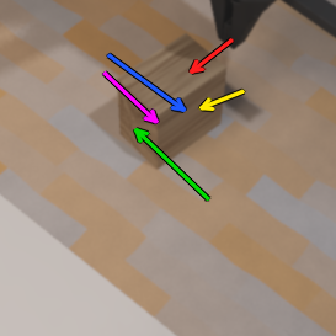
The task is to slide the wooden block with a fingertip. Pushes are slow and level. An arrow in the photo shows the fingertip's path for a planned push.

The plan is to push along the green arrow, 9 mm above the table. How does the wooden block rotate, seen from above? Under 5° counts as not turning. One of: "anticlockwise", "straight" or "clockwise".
clockwise
